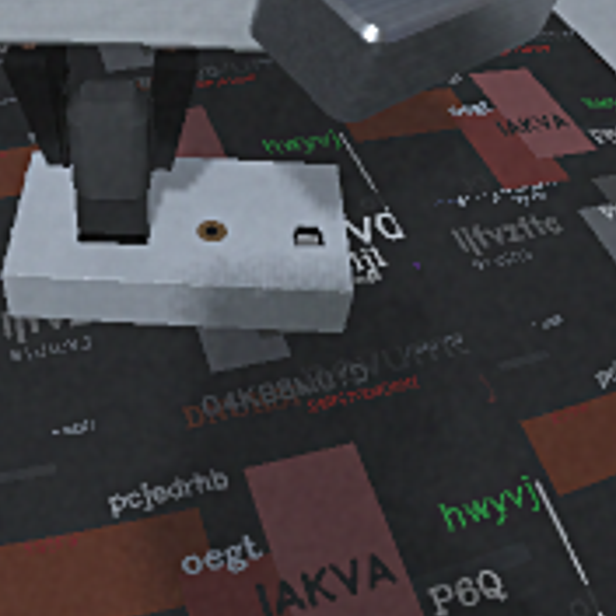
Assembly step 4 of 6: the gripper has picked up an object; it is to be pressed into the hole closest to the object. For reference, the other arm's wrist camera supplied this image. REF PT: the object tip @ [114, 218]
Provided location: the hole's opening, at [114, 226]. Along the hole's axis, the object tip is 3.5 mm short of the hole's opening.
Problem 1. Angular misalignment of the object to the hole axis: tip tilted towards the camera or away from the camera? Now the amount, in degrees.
0°
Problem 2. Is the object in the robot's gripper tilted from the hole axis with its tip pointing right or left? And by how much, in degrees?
0°
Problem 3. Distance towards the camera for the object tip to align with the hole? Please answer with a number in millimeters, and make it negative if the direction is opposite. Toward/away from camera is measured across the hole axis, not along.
-0.1
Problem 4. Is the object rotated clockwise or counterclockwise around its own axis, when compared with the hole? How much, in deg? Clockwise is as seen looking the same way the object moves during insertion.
0°
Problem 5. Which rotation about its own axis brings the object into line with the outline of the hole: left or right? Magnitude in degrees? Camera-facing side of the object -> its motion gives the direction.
0°
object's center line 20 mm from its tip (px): [111, 170]
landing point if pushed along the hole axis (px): [114, 227]
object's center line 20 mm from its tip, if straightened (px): [112, 170]
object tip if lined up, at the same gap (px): [114, 218]
